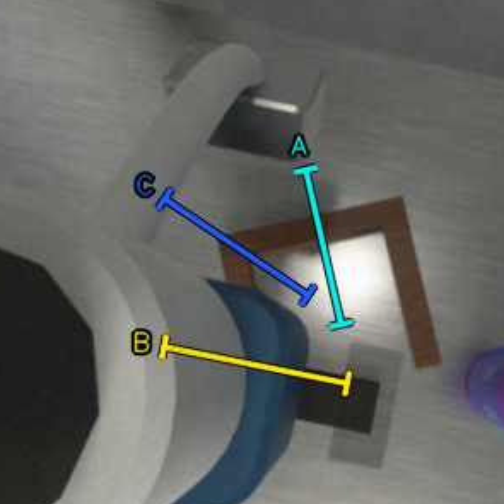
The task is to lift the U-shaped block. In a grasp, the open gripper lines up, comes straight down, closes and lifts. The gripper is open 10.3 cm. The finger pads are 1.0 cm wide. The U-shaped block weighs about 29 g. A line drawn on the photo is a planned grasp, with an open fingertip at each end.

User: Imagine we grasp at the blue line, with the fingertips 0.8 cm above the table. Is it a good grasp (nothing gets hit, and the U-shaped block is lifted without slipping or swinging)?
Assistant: Yes
